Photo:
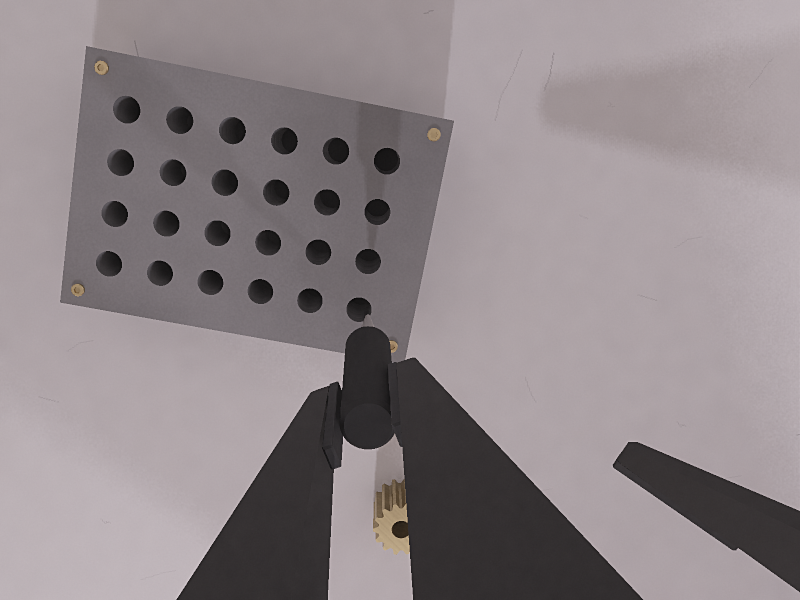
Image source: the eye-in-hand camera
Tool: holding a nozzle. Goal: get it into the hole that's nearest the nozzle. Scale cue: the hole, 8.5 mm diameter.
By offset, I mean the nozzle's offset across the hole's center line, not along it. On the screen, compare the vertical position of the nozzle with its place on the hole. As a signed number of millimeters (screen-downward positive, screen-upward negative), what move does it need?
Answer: +0.8 mm
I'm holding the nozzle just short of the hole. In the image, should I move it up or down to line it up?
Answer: down
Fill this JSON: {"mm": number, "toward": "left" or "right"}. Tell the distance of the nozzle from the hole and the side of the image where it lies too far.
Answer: {"mm": 3.1, "toward": "right"}
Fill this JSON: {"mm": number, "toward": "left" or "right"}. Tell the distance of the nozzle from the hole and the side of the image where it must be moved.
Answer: {"mm": 3.1, "toward": "left"}
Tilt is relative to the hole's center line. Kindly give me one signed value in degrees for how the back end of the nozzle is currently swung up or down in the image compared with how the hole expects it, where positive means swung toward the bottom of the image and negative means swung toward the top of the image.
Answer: +4.6°
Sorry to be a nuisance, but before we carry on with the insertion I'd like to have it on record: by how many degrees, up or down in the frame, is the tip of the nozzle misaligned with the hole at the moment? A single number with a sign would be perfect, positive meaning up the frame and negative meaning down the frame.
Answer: +4.6°
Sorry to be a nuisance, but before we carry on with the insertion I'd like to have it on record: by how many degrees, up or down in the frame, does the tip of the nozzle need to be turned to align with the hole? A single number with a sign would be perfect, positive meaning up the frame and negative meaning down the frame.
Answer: -4.6°
